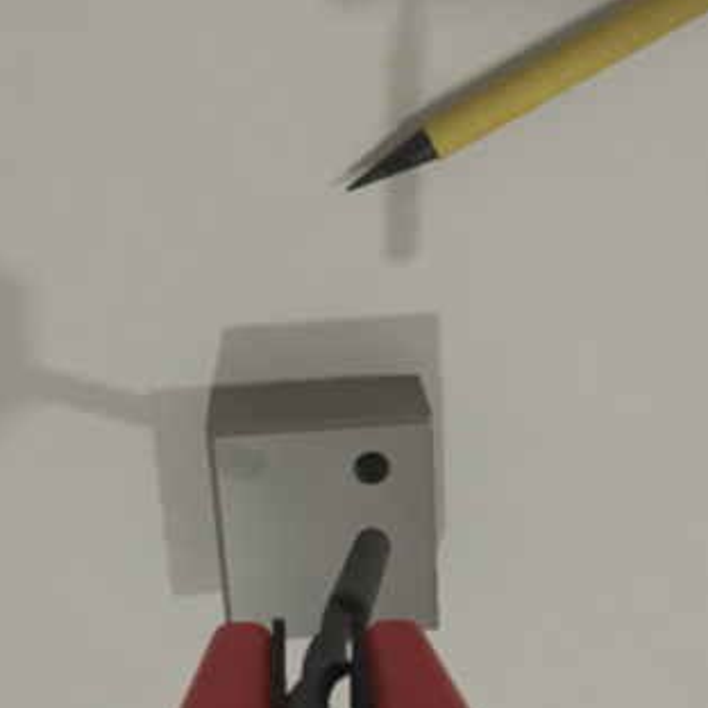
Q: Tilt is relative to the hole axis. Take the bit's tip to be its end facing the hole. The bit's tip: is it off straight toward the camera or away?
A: Away, by 18°.
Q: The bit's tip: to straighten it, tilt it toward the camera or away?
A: Toward, by 18°.
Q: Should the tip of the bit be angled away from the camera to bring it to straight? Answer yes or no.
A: no
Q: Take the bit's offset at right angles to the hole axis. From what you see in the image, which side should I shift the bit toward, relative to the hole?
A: The right
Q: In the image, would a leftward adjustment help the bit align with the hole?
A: No
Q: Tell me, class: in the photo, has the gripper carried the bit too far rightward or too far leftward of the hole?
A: It has carried it too far leftward.
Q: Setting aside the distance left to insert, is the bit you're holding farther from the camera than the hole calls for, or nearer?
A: Nearer
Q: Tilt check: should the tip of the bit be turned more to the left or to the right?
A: left
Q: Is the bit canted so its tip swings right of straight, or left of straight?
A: Right
